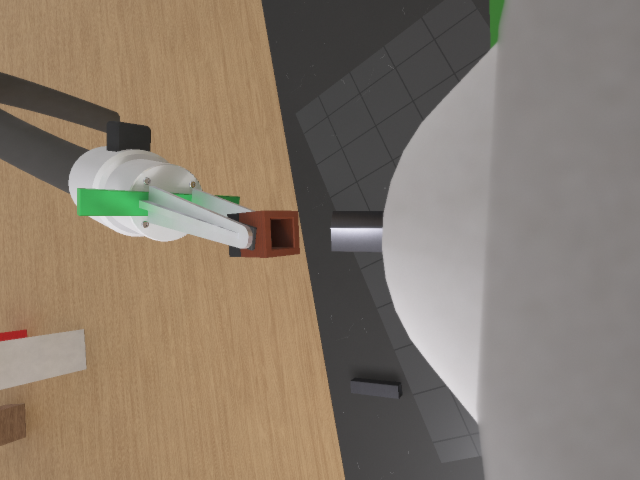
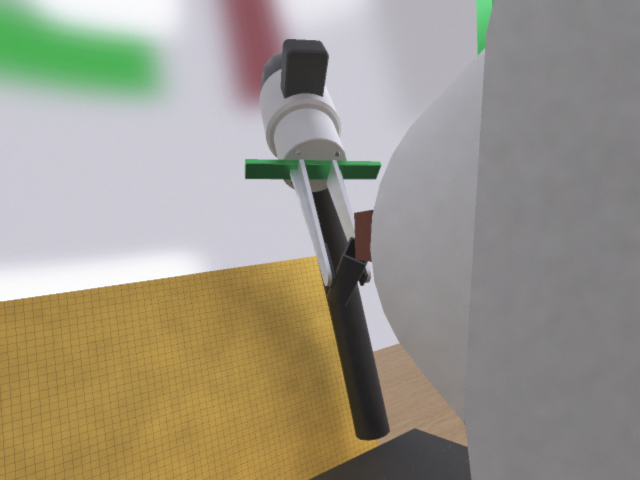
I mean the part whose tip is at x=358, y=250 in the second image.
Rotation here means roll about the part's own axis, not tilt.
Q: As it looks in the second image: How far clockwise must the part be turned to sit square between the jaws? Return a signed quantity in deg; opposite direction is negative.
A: -33
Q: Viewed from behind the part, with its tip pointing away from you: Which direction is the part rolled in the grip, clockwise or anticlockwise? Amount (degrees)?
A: Anticlockwise, 33 deg
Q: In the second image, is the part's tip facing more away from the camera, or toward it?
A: Toward
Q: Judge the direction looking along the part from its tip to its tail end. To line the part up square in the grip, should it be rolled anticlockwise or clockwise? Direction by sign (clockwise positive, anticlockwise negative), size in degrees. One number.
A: -33
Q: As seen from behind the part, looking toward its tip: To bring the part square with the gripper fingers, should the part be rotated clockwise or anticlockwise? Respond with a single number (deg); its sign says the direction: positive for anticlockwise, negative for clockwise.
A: -33
